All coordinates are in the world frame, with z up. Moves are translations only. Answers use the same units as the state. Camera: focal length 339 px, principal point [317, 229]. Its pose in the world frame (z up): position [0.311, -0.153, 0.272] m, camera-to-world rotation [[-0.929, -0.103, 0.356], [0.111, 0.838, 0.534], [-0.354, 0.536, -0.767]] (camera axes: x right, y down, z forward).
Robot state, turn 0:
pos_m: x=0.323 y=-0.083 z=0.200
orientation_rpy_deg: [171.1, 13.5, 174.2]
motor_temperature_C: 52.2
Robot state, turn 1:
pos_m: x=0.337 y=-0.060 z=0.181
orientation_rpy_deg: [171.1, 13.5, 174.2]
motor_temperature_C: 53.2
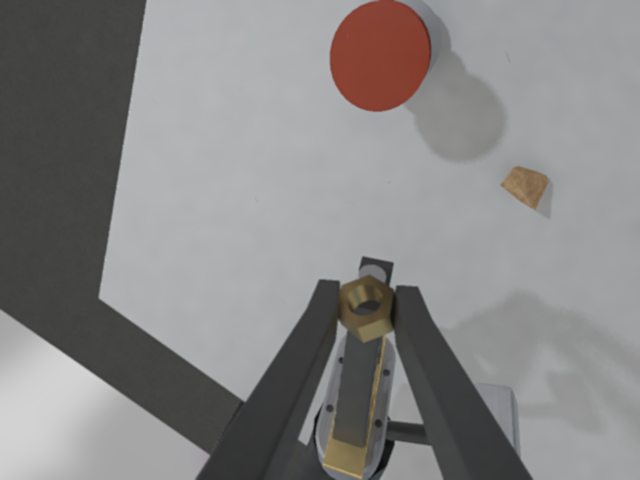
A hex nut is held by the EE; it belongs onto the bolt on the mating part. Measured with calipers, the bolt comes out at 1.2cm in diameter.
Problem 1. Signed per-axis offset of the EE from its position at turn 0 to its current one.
x=0.014 y=0.023 z=-0.019
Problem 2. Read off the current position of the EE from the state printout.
x=0.337 y=-0.060 z=0.181
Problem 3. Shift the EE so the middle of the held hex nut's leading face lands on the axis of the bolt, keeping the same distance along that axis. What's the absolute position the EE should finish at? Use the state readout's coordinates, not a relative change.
x=0.340 y=-0.064 z=0.161
